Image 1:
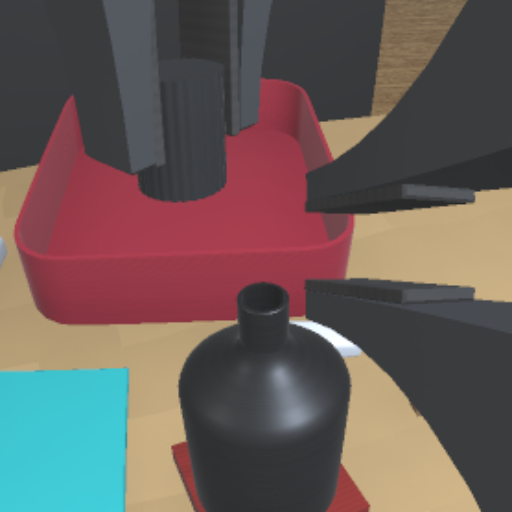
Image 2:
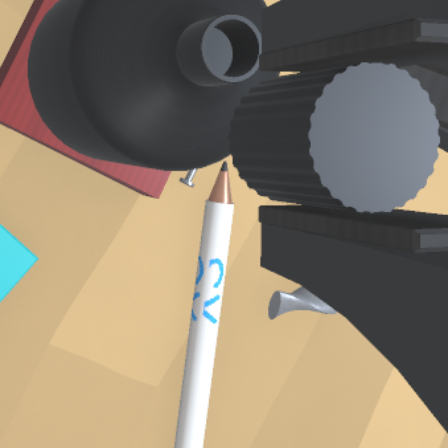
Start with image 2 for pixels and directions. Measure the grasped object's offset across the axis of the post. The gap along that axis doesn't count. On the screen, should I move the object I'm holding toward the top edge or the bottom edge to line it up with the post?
top

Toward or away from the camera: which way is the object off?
Toward the camera
